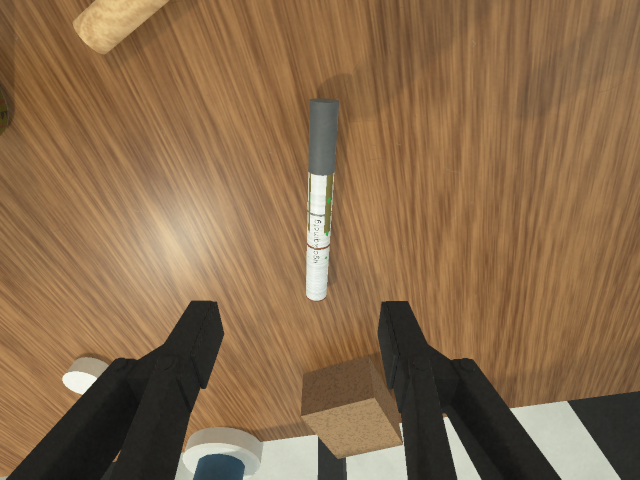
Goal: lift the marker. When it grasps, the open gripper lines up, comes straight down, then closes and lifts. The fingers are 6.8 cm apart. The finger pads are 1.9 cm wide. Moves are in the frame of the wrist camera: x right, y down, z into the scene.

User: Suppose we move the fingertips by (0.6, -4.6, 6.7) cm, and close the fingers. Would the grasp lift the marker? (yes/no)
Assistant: no

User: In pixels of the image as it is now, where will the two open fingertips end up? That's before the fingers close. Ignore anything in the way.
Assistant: (262, 219) and (368, 219)

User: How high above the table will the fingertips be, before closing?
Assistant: 1.6 cm

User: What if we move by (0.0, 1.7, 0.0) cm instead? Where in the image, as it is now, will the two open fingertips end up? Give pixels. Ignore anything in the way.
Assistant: (221, 357) and (379, 357)
